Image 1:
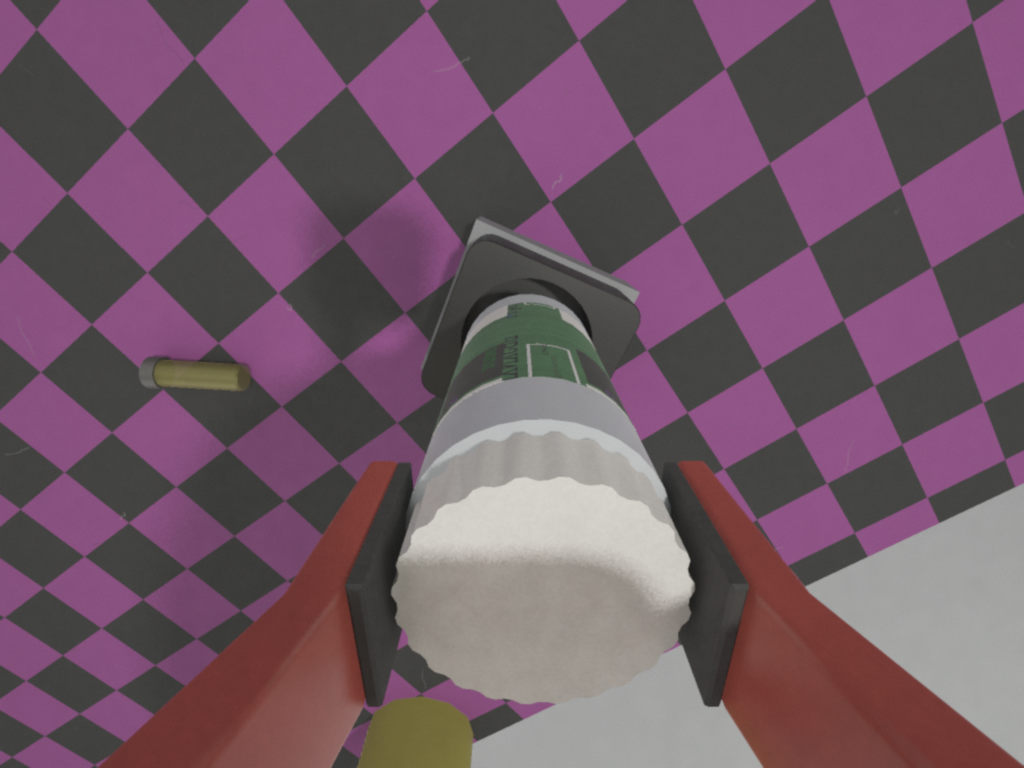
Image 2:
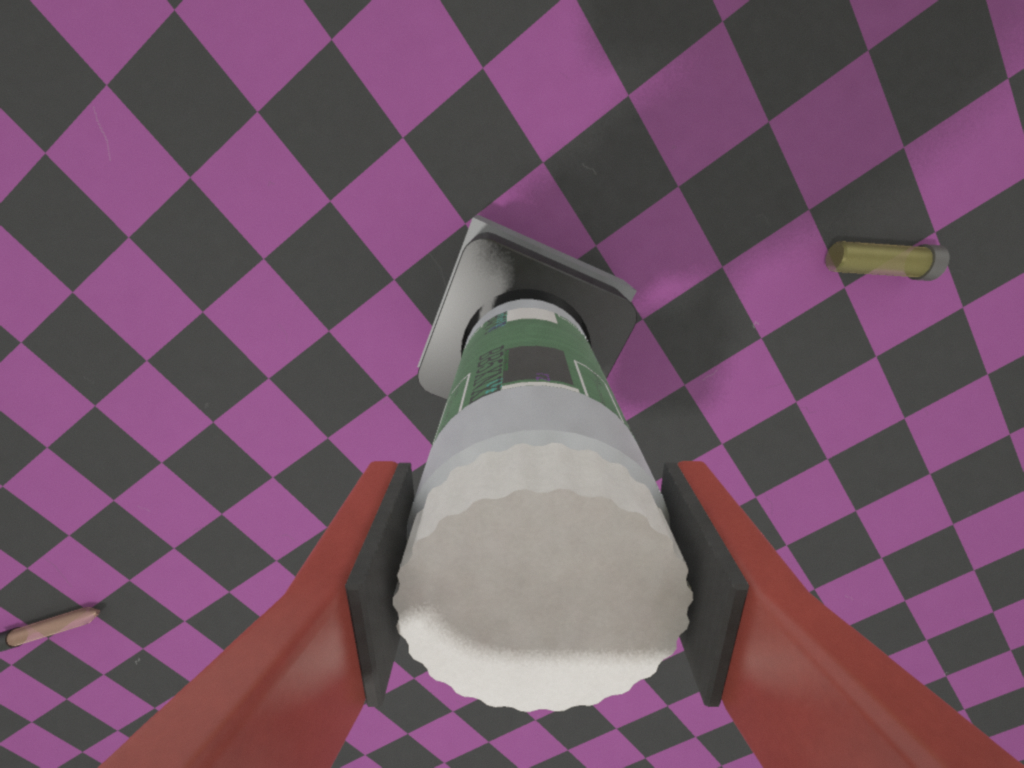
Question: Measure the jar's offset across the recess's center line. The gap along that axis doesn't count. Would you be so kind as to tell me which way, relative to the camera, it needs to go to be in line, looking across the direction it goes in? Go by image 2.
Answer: Away from the camera
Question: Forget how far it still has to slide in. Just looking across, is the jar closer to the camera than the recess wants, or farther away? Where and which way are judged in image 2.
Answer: closer
